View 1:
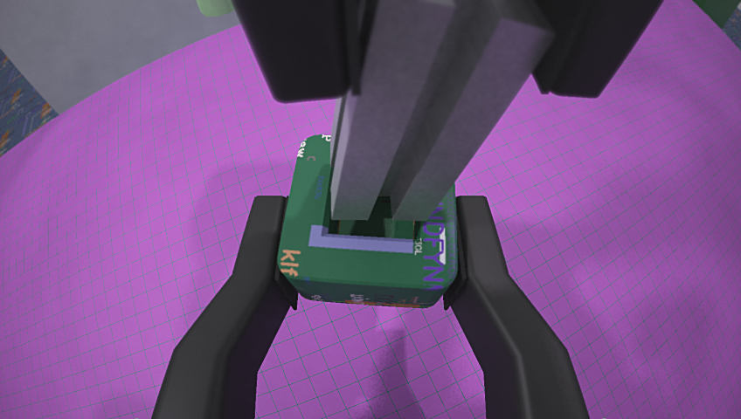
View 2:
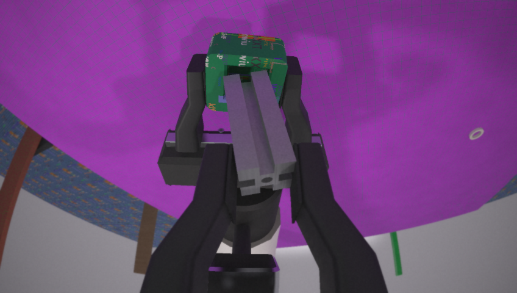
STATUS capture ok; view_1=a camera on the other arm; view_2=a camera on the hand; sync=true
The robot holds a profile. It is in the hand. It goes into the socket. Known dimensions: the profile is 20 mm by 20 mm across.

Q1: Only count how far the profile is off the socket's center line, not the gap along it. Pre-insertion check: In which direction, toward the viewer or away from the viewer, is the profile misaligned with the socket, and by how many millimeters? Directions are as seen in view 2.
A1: Toward the viewer, 1.1 mm

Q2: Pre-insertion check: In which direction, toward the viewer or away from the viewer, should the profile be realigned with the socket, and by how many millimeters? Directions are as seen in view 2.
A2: Away from the viewer, 1.1 mm

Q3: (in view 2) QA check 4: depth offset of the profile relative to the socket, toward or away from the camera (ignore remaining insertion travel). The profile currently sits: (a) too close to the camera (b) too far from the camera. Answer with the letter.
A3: a

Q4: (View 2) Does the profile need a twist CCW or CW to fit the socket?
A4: It needs an 8° twist CW.

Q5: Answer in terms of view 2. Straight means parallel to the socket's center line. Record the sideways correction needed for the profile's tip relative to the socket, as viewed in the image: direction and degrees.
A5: Right, 11°

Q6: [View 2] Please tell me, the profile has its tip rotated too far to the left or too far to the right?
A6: Too far to the left.
